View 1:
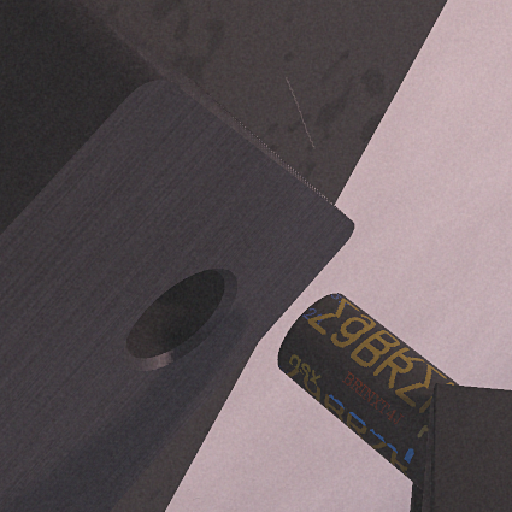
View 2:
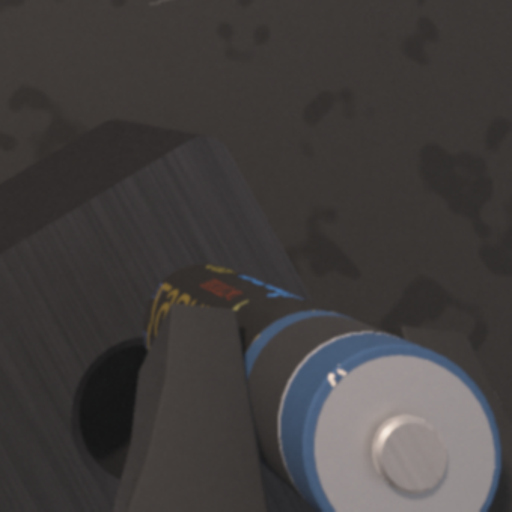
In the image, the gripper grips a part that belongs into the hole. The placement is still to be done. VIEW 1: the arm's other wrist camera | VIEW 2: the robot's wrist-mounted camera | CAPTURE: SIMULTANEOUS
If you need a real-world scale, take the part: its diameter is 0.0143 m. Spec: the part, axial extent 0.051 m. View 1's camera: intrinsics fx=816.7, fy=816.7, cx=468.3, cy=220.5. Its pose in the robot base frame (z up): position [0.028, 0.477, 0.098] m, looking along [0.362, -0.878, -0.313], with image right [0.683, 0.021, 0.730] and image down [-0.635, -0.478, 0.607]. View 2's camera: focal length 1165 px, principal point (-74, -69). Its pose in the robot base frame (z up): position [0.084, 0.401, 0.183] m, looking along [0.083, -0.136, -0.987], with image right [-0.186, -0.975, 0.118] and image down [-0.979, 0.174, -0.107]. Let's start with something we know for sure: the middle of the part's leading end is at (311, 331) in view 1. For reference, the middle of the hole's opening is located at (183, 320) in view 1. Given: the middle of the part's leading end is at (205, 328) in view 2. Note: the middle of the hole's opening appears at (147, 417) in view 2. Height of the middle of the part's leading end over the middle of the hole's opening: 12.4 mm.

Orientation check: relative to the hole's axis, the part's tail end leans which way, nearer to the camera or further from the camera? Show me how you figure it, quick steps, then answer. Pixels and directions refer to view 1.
Tip at (311, 331)
20 mm back along its center line: (411, 412)
If it were straight, that would be at (405, 422)
The difference has a component of 1.7 px nearer to the camera
At about 1.58 px/mm, that's 1.7 / 1.58 = 1.1 mm
Its tail end leans asin(1.1 / 20) = 3° that way, so its tip points further from the camera
Answer: nearer

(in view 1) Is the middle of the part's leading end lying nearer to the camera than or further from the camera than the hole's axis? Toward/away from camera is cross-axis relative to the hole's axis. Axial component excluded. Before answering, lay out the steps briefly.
View 1: tip at (311, 331), hole at (183, 320)
View 2: tip at (205, 328), hole at (147, 417)
Let g be the gap along the axis, d the offset away from view 1's camera, and s the offset to the right in view 1
s ≈ 11.7 mm
In view 1 it looks 13.8 mm out along the axis: 0.89 g + 0.46 d - 0.02 s = 13.8
In view 2 it looks -11.5 mm across the axis (down is positive): -0.88 d - 0.48 s = -11.5
Solving: g = 12.3 mm, d = 6.7 mm
Answer: further

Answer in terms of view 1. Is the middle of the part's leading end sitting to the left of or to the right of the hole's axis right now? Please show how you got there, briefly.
Tip at (311, 331), hole at (183, 320)
Gap along the axis ≈ 12.4 mm
Pushed straight in, it lands at (257, 279)
Its miss has a component of 81.6 px to the right
Scale that way ≈ 6.97 px/mm
Offset = 81.6 / 6.97 = 11.7 mm
Answer: right

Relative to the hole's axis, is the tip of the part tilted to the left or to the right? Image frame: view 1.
left
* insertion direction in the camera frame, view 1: [-0.73, -0.61, 0.31]
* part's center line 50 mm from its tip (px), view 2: (404, 451)
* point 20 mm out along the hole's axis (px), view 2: (206, 475)
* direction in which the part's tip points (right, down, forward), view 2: [-0.05, 0.16, 0.99]
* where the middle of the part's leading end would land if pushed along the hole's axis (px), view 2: (169, 305)

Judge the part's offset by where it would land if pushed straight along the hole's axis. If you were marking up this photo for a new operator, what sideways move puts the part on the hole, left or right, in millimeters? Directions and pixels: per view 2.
Left, 3.0 mm
